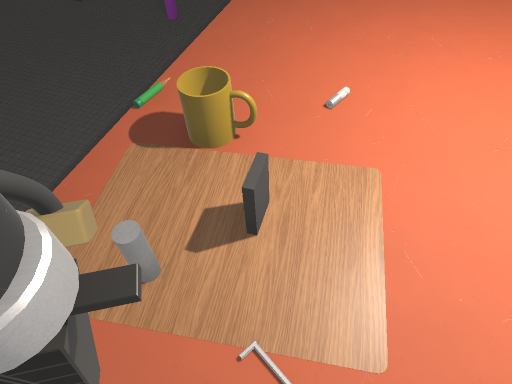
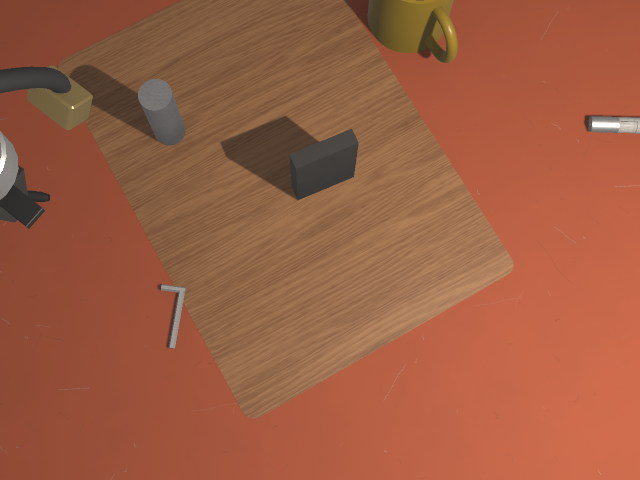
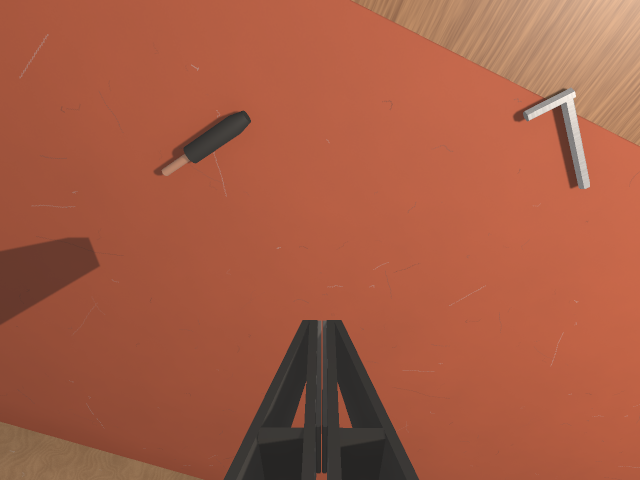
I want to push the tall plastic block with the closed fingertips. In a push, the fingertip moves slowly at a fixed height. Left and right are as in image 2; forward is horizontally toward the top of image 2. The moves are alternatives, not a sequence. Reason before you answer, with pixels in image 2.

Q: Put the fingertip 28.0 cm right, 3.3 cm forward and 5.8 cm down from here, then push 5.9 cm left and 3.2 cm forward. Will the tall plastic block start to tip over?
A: Center of mass: (323, 166)
Path: (382, 193) to (311, 155)
The push is 5.6 cm up, and the edge of the base is 0.8 cm past the center of mass.
Tipping takes table friction over about 0.1, and most tables have more.
Answer: Yes

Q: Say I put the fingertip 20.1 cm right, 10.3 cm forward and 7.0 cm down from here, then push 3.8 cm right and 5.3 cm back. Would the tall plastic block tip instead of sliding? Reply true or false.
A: Center of mass: (323, 166)
Path: (288, 119) to (332, 177)
The push is 4.5 cm up, and the edge of the base is 0.7 cm past the center of mass.
Tipping takes table friction over about 0.2, and most tables have more.
Answer: true
